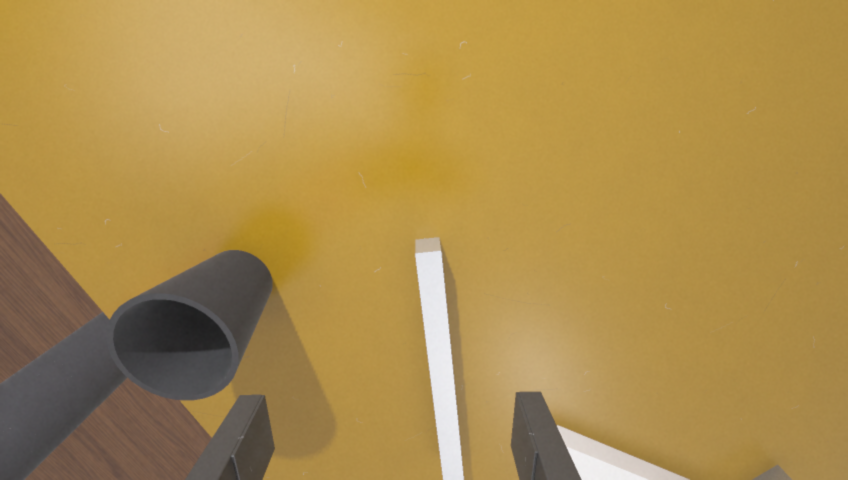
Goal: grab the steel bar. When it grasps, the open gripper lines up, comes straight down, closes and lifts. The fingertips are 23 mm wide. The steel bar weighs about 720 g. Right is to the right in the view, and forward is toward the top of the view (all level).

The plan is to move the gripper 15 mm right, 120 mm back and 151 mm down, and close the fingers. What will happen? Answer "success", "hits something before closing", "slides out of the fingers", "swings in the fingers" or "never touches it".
success

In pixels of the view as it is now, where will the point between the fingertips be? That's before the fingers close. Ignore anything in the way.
(426, 388)

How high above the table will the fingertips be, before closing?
12 mm

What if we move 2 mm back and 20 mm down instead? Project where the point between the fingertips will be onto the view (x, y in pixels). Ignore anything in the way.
(395, 383)

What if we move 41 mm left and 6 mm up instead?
(260, 436)

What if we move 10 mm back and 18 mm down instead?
(395, 405)

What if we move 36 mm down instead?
(397, 352)

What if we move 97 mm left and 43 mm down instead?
(174, 343)

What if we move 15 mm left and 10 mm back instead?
(348, 443)

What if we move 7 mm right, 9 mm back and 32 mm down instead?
(414, 377)

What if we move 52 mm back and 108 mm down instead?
(405, 350)
